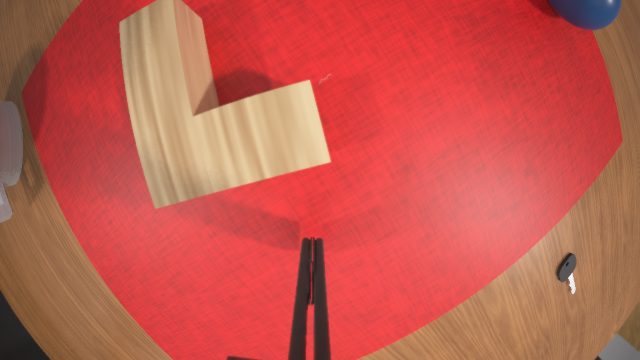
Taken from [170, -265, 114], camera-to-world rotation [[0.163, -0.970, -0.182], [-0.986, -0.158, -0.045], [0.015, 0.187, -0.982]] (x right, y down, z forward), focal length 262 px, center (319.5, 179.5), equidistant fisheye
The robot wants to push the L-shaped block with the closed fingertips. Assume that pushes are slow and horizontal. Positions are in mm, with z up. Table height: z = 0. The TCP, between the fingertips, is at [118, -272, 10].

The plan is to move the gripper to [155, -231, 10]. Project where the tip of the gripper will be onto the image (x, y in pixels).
[227, 154]

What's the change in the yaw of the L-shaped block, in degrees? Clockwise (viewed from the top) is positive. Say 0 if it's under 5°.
0
